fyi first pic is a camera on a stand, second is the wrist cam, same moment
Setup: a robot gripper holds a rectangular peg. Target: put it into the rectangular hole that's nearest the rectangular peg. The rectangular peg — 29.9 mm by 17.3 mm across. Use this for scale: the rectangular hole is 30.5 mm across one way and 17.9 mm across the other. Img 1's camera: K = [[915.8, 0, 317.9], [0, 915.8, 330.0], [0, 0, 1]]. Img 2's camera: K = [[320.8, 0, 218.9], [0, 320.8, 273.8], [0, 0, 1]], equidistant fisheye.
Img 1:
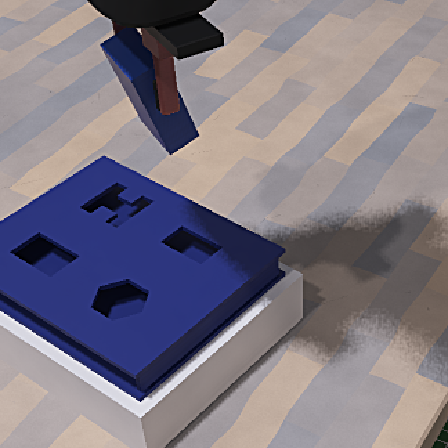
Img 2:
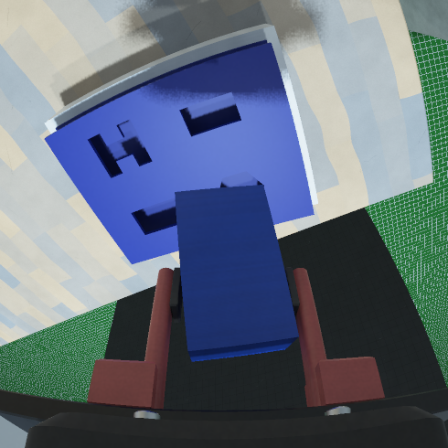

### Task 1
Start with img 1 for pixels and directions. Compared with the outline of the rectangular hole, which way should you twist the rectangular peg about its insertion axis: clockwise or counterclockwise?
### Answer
Twist it counterclockwise.

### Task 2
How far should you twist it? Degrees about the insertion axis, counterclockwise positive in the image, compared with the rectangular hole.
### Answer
+20

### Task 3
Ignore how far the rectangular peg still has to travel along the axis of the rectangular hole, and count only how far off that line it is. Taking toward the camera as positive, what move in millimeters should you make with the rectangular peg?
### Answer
-6 mm

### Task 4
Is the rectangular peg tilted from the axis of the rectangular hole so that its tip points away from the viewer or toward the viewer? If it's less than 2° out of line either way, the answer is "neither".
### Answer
Away

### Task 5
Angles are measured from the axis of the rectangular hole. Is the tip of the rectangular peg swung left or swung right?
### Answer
It's swung right.
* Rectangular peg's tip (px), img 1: [170, 127]
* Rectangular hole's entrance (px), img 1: [191, 244]
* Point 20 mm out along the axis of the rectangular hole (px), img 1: [188, 216]
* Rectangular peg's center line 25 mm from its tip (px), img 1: [152, 93]
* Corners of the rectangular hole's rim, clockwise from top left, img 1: [160, 241], [182, 225], [222, 247], [201, 264]
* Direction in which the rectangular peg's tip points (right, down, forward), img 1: [0.19, 0.45, 0.87]
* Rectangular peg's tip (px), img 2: [219, 203]
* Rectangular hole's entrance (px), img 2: [210, 114]
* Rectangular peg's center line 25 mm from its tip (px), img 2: [228, 266]
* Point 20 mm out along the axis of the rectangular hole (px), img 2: [210, 126]
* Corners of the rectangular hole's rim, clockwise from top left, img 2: [179, 110], [231, 92], [241, 120], [191, 136]
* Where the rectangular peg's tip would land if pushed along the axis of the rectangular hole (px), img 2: [218, 124]
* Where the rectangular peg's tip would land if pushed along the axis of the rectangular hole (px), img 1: [184, 252]

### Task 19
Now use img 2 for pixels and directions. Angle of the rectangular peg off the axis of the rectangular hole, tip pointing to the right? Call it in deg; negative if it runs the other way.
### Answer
-7
